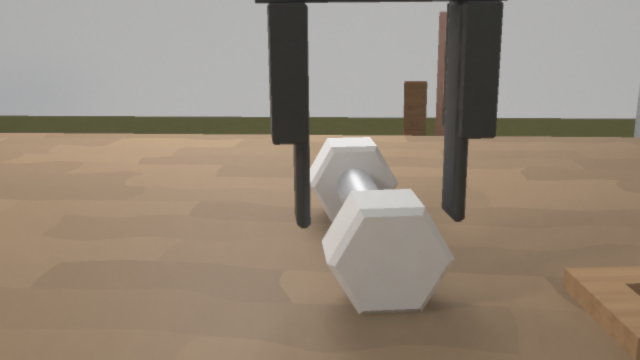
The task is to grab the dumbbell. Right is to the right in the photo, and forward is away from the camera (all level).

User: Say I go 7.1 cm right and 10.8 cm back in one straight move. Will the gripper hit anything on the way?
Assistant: Yes.
